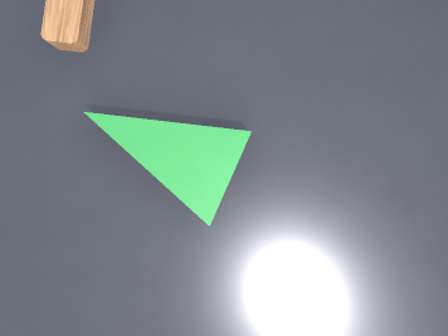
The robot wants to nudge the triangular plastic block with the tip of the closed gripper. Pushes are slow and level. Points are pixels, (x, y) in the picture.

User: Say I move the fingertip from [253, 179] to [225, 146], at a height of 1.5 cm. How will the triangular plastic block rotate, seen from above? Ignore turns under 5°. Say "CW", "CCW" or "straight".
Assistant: CCW
